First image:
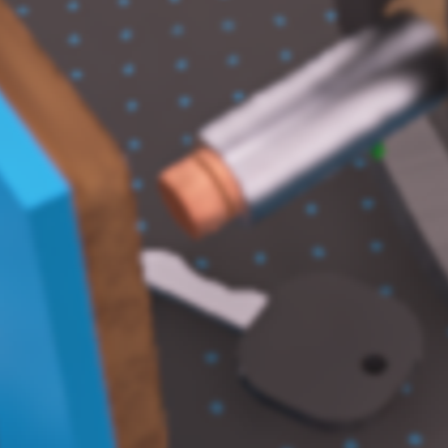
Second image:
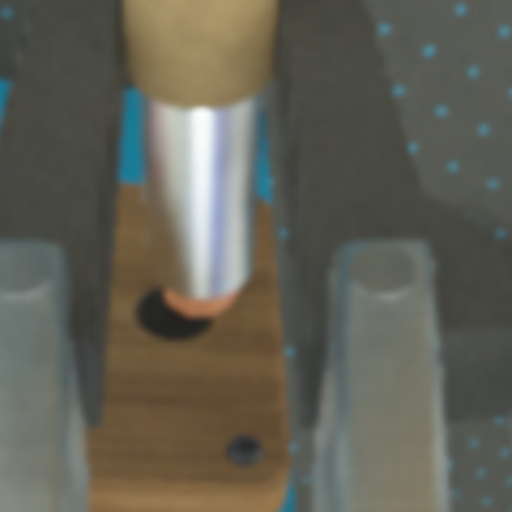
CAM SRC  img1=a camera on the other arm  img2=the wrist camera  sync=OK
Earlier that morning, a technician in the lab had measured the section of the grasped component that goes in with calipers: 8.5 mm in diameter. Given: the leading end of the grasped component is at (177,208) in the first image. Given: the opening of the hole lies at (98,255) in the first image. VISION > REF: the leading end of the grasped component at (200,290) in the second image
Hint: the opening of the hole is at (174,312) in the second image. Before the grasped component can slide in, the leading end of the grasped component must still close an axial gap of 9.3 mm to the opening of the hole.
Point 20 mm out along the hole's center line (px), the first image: (247,185)
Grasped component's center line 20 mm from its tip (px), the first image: (318,120)
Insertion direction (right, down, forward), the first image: [-0.84, 0.40, -0.35]
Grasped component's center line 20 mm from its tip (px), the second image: (200,174)
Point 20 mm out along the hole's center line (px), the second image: (183,196)
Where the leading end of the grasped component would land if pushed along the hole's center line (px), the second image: (195,341)
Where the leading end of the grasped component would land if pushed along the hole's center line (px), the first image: (105,242)

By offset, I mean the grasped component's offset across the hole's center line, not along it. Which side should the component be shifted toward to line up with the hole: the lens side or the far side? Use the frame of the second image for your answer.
the far side

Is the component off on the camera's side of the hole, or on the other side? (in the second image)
the camera's side

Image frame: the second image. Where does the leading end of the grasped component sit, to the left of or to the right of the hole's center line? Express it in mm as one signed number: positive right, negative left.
3.0

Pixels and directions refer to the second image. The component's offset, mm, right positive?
3.0 mm

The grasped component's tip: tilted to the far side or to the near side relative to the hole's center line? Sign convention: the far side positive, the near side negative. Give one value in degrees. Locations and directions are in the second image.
6

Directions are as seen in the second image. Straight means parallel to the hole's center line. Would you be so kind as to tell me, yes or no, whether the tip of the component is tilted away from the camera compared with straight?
Yes
